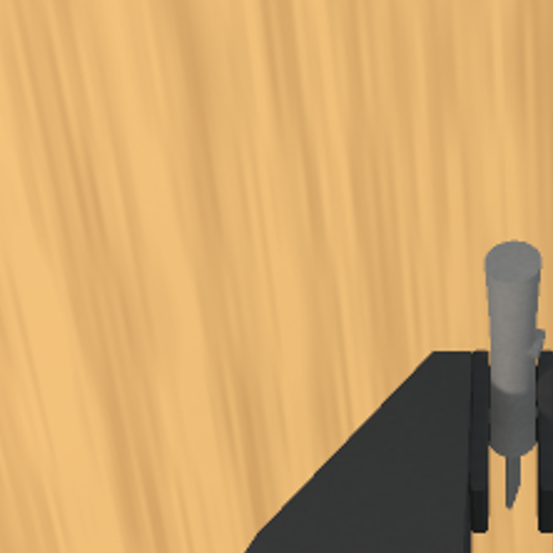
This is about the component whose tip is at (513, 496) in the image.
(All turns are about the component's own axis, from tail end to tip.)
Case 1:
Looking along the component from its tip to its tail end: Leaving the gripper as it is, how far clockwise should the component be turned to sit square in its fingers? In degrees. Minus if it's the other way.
+16
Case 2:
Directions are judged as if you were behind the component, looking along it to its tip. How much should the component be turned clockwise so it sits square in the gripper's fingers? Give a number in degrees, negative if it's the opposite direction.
-16
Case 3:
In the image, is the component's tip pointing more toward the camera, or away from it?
away
